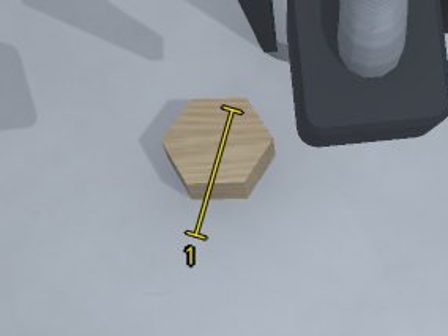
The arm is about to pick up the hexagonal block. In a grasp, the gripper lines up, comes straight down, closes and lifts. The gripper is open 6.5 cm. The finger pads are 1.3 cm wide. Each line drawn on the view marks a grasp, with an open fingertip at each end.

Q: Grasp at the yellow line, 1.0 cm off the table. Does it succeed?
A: No.
